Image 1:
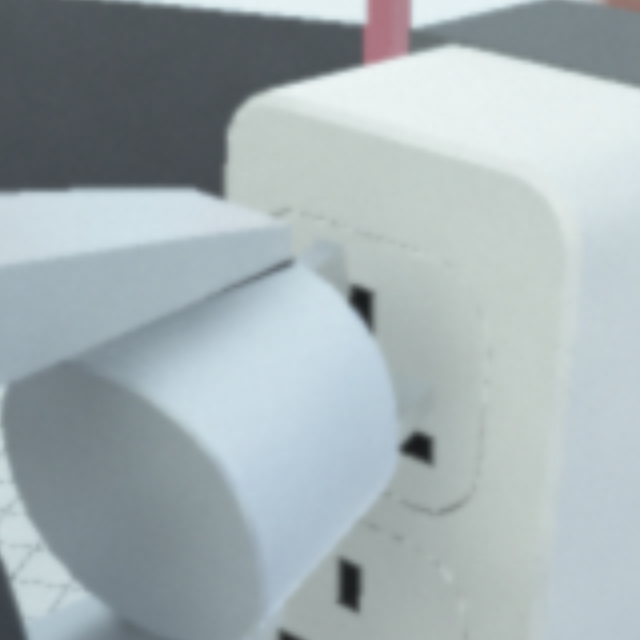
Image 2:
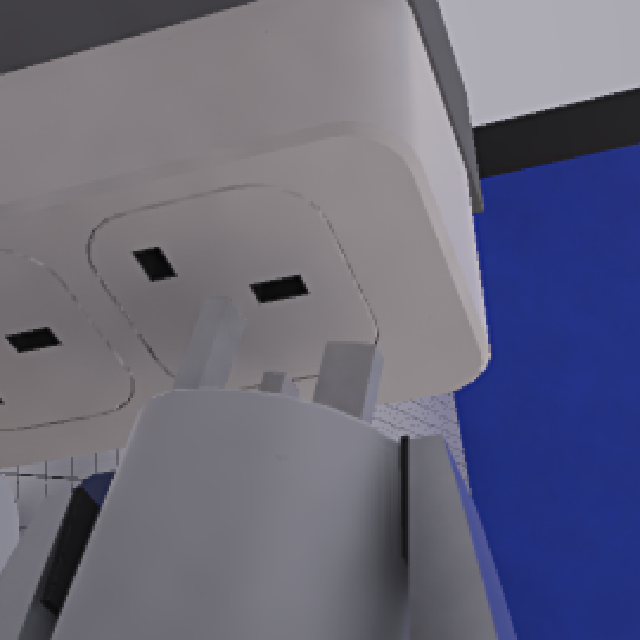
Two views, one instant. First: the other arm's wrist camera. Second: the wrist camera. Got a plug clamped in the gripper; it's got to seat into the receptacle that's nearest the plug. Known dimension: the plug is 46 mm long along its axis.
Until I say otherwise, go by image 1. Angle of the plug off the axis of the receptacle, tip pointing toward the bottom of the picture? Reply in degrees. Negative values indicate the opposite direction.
-15
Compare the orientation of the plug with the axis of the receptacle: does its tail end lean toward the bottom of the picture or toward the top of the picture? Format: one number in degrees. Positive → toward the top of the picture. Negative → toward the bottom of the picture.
-15
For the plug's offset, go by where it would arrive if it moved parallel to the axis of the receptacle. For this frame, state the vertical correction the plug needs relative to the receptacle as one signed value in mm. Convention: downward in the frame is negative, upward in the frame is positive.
-7 mm
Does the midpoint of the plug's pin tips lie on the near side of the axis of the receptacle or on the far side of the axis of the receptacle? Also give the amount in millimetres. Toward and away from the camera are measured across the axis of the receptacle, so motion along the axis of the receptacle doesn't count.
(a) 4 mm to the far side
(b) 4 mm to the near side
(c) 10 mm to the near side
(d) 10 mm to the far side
c
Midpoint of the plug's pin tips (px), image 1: (342, 311)
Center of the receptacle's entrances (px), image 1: (358, 362)
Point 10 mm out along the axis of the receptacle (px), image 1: (313, 383)
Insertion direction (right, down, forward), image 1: [0.61, -0.28, 0.74]
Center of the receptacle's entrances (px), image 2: (236, 298)
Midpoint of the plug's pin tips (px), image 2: (310, 346)
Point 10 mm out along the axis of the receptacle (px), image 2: (227, 349)
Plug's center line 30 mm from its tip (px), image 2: (255, 559)
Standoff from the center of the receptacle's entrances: 9 mm
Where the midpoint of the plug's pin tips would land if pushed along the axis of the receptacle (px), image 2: (314, 300)
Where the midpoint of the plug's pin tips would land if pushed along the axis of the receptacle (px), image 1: (384, 293)
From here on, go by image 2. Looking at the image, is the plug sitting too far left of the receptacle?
No
